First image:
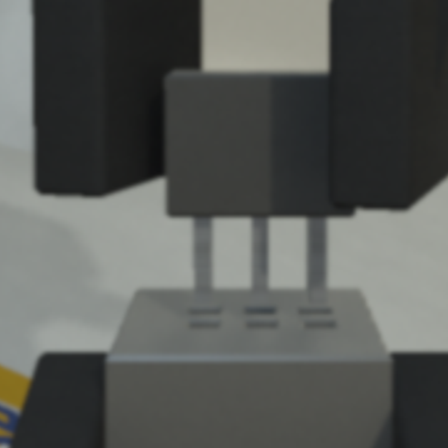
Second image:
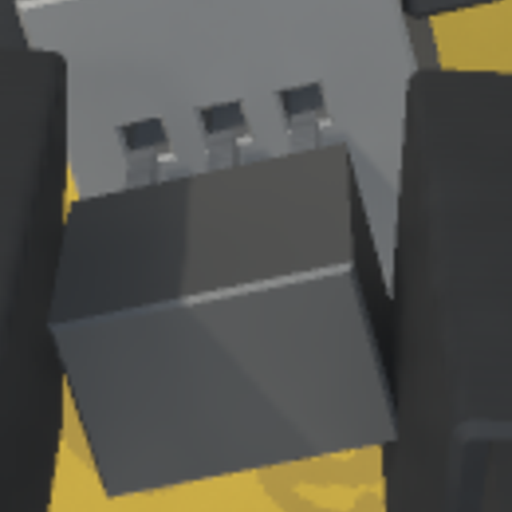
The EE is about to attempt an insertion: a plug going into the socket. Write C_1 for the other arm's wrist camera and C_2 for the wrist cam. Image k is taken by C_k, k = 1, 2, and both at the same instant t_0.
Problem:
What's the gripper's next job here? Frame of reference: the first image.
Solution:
It's lined up and straight, so guide it straight in.
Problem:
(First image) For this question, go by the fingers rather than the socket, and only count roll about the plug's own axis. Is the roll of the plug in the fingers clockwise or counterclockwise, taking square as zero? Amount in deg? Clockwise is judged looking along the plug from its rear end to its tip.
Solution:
counterclockwise, 17°
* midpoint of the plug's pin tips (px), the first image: (260, 296)
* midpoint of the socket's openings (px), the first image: (260, 316)
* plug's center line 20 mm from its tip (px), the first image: (260, 75)
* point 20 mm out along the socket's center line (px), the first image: (260, 96)
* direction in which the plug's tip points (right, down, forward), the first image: [0.00, 1.00, 0.06]
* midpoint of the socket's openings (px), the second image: (235, 160)
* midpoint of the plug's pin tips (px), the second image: (235, 176)
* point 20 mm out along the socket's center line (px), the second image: (227, 361)
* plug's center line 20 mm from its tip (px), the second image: (226, 383)
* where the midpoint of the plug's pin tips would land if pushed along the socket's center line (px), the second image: (236, 160)
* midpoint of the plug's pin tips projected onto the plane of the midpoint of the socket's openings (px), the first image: (260, 316)
